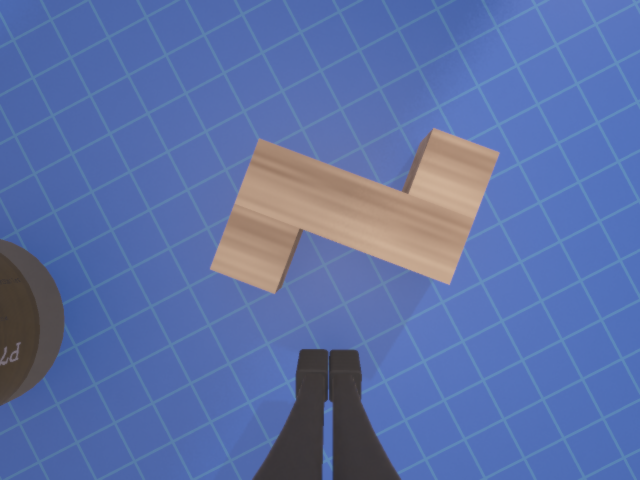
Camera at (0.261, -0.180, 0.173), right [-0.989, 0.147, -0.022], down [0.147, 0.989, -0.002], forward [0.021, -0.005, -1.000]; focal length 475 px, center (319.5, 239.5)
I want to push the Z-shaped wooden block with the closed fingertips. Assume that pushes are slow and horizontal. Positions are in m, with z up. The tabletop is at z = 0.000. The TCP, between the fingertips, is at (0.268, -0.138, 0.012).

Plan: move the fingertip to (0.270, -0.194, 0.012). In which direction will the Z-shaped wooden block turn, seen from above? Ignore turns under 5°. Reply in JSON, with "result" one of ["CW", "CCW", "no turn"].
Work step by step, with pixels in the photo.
The push goes from (328, 363) to (299, 201).
In the photo, it goes mostly up.
The center of mass is at (352, 213).
The push's line passes left of the center of mass.
Pushing up, left of the center of mass, turns it clockwise.
Answer: {"result": "CW"}

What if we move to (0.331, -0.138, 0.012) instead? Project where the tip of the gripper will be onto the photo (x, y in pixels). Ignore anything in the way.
(146, 389)
